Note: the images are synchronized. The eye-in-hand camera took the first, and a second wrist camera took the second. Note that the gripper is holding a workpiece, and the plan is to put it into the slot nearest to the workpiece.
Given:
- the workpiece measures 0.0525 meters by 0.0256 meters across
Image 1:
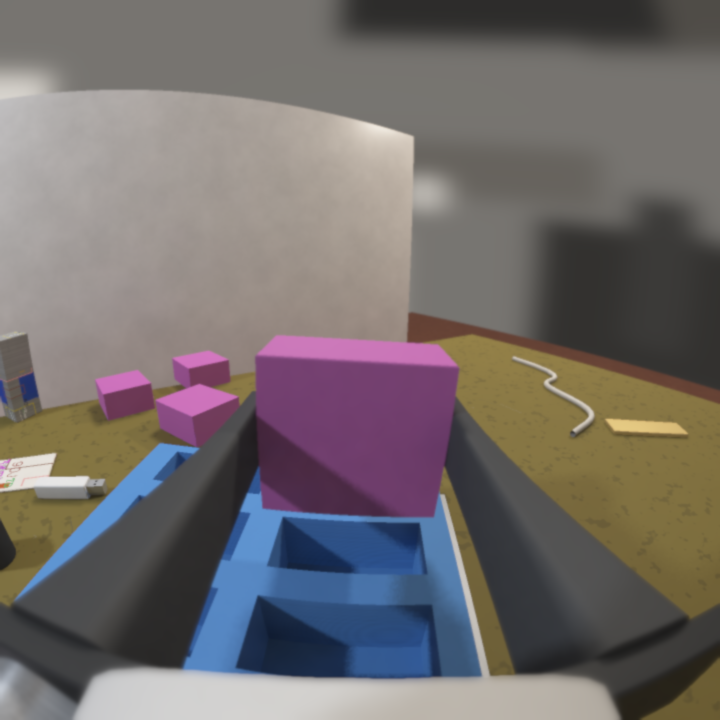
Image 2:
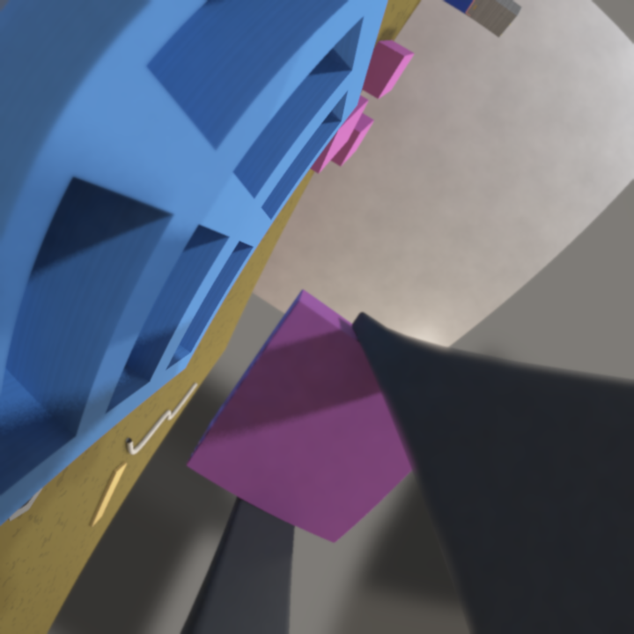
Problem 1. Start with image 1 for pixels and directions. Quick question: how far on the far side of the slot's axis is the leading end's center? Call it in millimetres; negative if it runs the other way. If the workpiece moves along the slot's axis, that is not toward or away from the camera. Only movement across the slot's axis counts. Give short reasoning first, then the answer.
Image 1: leading end at (348, 492), slot at (348, 545)
Image 2: leading end at (244, 374), slot at (166, 320)
Let g be the gap along the axis, d the offset away from image 1's camera, and s the offset to the right in image 1
s ≈ -0.2 mm
In image 1 it looks 17.7 mm out along the axis: 0.72 g + 0.7 d = 17.7
In image 2 it looks 24.8 mm out along the axis: 0.96 g + 0.26 d + 0.11 s = 24.8
Solving: g = 26.3 mm, d = -1.8 mm
=> -1.8

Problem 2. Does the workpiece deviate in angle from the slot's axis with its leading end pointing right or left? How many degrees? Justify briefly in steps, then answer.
Leading end at (348, 492)
30 mm back along its center line: (354, 409)
If it were straight, that would be at (350, 410)
The difference has a component of 3.8 px right
At about 3.37 px/mm, that's 3.8 / 3.37 = 1.1 mm
Its rear end leans asin(1.1 / 30) = 2° that way, so its leading end points left
=> Left, 2°

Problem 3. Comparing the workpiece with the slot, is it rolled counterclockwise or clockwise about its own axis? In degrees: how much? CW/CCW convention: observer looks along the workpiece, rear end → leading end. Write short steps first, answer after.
Across its leading end, its midline runs from (270, 486) to (427, 494)
Matched to the slot, that would run from (271, 484) to (427, 496)
So it's rolled about 2° counterclockwise
=> Counterclockwise, 2°

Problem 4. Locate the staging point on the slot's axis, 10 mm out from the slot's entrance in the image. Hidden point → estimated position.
(349, 525)

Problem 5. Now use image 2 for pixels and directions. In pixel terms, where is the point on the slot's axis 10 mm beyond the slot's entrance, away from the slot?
(194, 340)

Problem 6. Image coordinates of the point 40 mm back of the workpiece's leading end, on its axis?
(363, 449)

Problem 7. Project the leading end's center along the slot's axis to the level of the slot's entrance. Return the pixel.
(163, 320)

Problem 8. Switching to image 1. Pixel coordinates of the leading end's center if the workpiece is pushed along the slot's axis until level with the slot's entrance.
(348, 548)

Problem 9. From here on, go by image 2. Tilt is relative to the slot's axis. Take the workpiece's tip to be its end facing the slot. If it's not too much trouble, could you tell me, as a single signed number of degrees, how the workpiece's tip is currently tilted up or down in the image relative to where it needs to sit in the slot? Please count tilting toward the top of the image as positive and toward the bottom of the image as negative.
+2°

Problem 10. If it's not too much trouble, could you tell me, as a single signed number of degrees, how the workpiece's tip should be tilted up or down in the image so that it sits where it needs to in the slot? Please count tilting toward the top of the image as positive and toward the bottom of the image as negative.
-2°

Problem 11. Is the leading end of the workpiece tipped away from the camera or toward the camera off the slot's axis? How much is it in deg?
Toward, 2°

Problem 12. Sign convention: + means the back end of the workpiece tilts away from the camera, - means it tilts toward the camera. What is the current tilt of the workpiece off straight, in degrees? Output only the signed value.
+2
